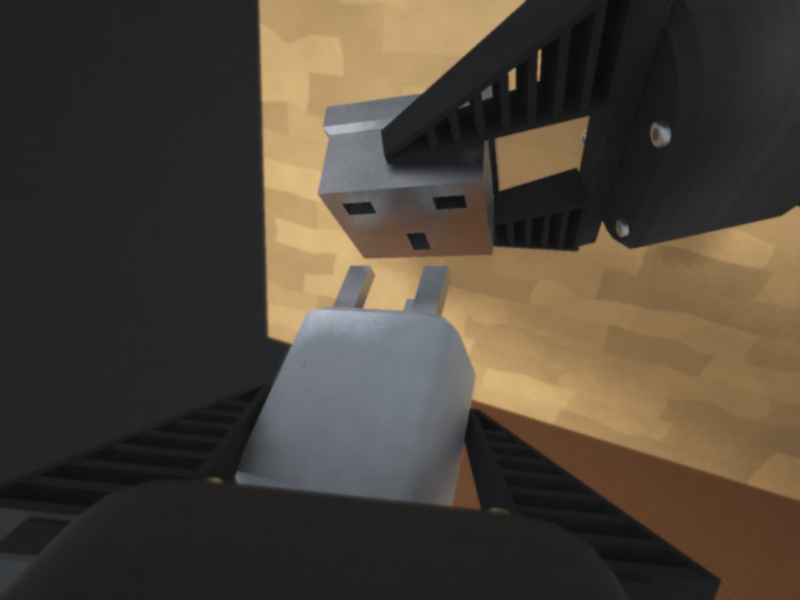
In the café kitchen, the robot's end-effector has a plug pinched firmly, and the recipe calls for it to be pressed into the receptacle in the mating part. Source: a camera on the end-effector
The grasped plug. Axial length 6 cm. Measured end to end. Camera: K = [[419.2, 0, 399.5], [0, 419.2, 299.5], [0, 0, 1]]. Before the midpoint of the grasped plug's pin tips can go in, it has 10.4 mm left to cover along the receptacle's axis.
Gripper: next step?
Tilt the plug's rear end 10° to the right and 11° further from the camera, pivoting on its tip. Roll it 6° clockwise, as seen from its rear end. Move the plug 1.1 mm to the left and 17.1 mm nearer to the camera. Then push it straight in.
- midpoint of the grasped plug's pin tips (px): (409, 290)
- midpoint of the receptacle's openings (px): (412, 227)
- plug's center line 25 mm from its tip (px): (385, 369)
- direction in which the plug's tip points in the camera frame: [0.26, -0.81, 0.52]
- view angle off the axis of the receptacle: 59°
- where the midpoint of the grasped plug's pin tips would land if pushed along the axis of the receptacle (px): (413, 257)
